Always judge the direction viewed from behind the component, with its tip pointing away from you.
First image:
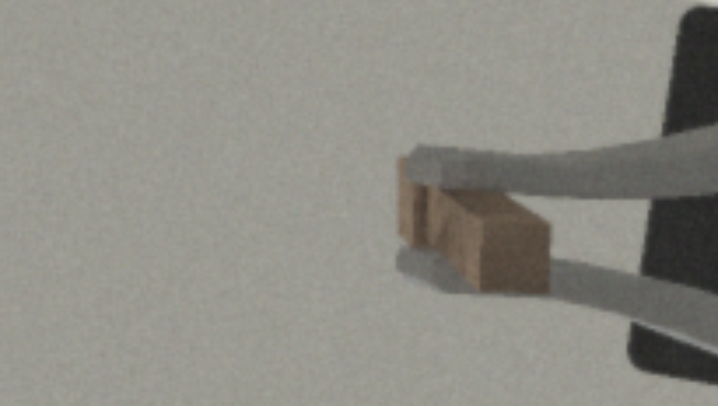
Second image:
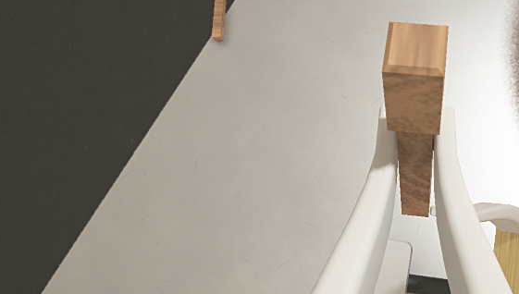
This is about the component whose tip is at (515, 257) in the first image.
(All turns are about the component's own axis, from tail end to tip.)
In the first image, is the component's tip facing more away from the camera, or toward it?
toward
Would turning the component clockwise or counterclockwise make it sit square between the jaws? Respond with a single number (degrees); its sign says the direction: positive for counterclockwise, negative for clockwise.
+5
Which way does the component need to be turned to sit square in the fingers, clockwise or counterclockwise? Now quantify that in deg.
counterclockwise, 5°
